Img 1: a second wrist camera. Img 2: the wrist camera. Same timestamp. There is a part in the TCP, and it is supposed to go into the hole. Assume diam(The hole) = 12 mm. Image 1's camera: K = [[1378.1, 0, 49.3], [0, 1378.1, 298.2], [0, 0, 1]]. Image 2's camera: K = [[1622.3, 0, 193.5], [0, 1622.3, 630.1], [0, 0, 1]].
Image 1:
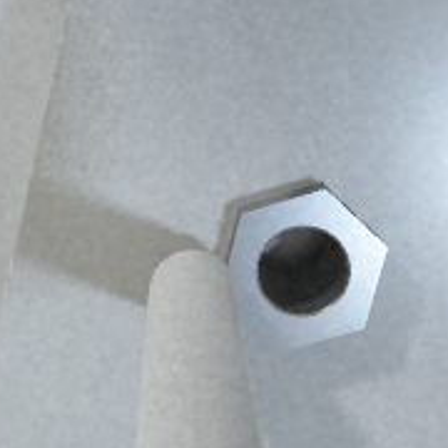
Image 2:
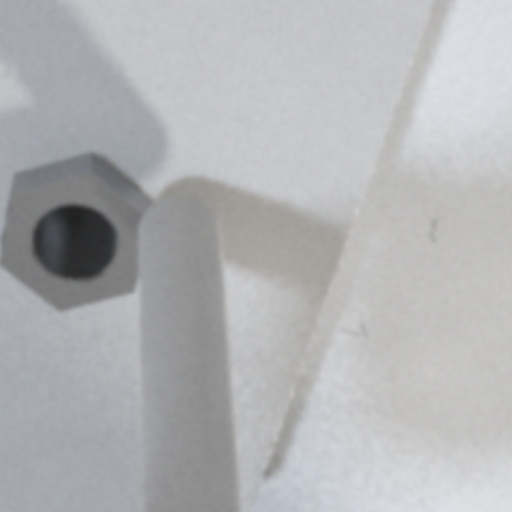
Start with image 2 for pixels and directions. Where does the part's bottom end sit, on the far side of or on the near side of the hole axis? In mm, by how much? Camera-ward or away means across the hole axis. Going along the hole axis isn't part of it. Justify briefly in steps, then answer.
Image 2: tip at (179, 232), hole at (74, 244)
Image 1: tip at (192, 292), hole at (303, 271)
Let g be the gap along the axis, d the offset away from image 2's camera, and s the offset to the right in image 2
s ≈ 14.8 mm
In image 2 it looks -2.5 mm out along the axis: 0.51 g + 0.86 d - 0.05 s = -2.5
In image 1 it looks -2.9 mm out along the axis: 0.24 g - 0.89 d - 0.38 s = -2.9
Solving: g = 1.2 mm, d = -2.7 mm
=> Near side, 2.7 mm
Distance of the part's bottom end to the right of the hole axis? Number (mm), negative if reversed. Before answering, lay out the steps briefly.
Tip at (179, 232), hole at (74, 244)
Gap along the axis ≈ 1.3 mm
Pushed straight in, it lands at (179, 228)
Its miss has a component of 104.8 px right
Scale that way ≈ 7.09 px/mm
Offset = 104.8 / 7.09 = 14.8 mm
=> 14.8
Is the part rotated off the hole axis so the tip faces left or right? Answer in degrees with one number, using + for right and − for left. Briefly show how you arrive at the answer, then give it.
Tip at (179, 232)
50 mm back along its center line: (189, 450)
If it were straight, that would be at (189, 450)
The difference has a component of 0.0 px left
At about 8.47 px/mm, that's 0.0 / 8.47 = 0.0 mm
Its back end leans asin(0.0 / 50) = 0° that way
=> 0
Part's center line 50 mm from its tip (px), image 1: (197, 408)
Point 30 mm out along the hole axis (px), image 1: (326, 329)
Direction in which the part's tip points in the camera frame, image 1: [0.09, -0.24, 0.97]
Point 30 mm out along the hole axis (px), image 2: (69, 365)
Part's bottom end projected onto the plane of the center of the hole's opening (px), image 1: (192, 289)
